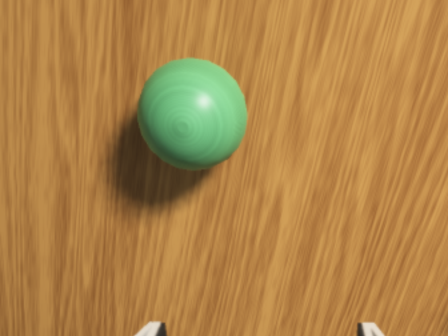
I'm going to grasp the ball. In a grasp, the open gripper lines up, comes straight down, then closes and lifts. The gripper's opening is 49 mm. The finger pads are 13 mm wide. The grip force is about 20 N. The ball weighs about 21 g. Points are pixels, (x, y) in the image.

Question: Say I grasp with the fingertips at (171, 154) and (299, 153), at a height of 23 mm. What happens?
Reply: A finger hits the ball on the way in.
